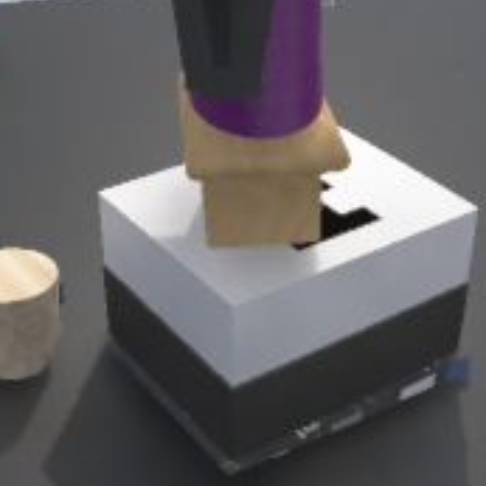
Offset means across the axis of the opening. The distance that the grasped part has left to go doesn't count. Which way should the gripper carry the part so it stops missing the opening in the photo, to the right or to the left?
It should carry it to the right.
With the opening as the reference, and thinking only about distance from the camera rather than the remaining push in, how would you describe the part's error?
Closer to the camera than the target
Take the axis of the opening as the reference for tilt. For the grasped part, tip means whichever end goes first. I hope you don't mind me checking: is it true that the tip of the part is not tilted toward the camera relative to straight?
No
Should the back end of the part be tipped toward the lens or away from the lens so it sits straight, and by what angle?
Toward the lens, 3°
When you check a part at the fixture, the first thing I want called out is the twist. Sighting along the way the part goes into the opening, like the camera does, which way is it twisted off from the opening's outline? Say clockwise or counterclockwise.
clockwise
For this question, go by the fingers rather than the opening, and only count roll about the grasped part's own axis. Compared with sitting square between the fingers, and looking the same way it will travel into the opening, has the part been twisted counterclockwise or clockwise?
counterclockwise
